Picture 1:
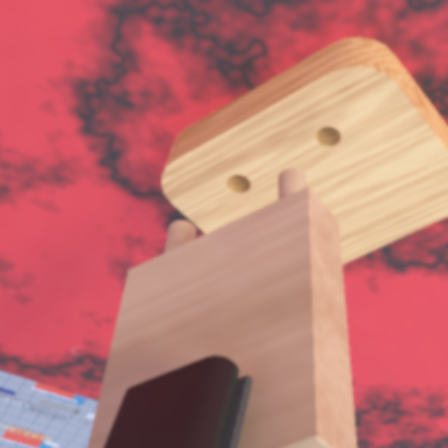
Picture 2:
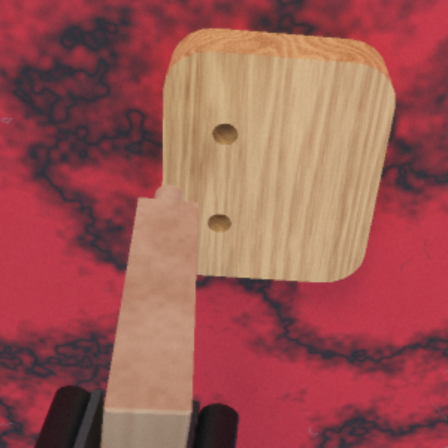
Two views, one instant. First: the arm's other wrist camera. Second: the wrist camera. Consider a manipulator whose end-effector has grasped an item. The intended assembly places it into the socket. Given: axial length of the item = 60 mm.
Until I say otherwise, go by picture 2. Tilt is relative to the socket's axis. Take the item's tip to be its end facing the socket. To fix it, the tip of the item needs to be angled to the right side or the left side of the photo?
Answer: It needs to be angled to the right side.
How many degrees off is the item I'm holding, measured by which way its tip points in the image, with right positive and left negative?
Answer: -4°
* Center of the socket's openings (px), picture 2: x=222, y=180
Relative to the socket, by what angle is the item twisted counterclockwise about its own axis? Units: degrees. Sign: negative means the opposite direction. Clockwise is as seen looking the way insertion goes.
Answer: -4
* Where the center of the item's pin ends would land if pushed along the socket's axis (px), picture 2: x=176, y=180
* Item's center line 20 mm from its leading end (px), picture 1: x=229, y=276
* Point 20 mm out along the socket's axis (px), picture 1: x=275, y=217
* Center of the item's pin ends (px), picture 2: x=162, y=245
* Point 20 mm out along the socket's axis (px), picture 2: x=216, y=231
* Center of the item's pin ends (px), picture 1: x=236, y=202
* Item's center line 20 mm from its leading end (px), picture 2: x=156, y=310
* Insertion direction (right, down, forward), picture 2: [-0.01, -0.48, 0.88]
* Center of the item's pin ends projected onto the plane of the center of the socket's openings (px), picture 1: x=250, y=132
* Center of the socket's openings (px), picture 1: x=282, y=160
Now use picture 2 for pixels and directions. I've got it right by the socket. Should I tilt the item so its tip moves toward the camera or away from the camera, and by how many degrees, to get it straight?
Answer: Tip toward the camera, 3°
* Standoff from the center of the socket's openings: 24.7 mm
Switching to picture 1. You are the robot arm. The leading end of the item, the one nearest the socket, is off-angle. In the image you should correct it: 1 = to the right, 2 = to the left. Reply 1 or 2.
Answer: 1
